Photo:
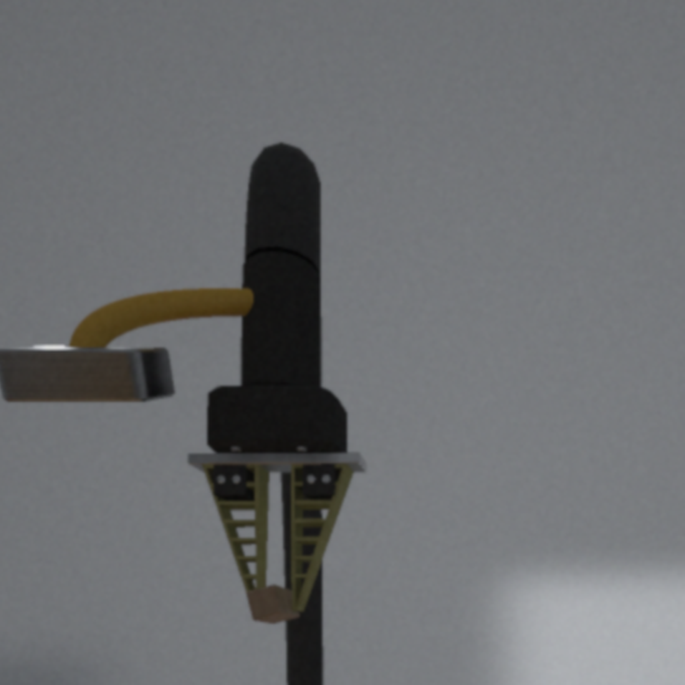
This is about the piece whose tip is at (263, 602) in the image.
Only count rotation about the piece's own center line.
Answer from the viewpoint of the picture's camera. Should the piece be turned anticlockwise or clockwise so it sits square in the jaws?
Clockwise
